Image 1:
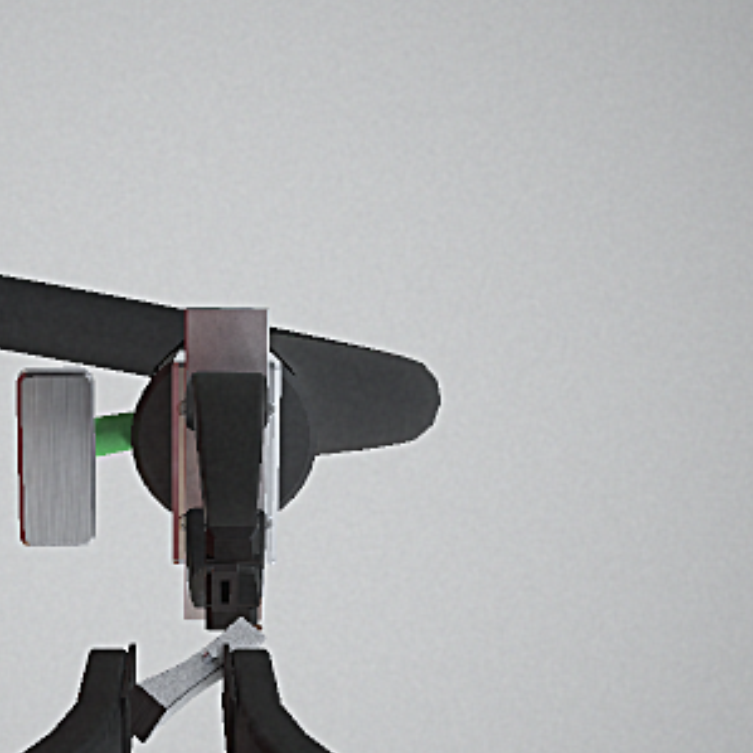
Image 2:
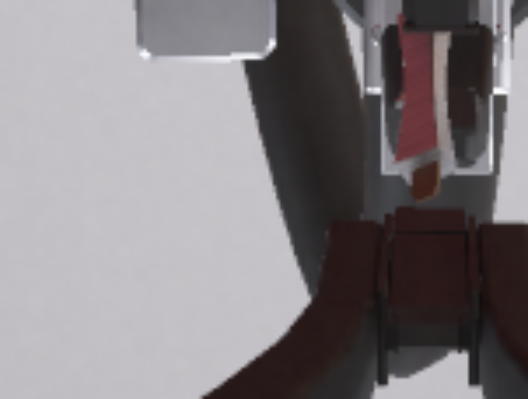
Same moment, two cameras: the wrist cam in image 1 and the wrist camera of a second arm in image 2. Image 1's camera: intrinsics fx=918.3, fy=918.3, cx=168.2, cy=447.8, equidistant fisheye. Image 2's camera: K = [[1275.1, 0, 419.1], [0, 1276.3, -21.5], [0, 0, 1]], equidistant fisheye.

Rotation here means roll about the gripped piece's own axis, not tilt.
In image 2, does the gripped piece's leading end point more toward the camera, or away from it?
toward

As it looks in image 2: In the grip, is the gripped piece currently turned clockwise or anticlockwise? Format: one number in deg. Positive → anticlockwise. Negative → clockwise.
31.2
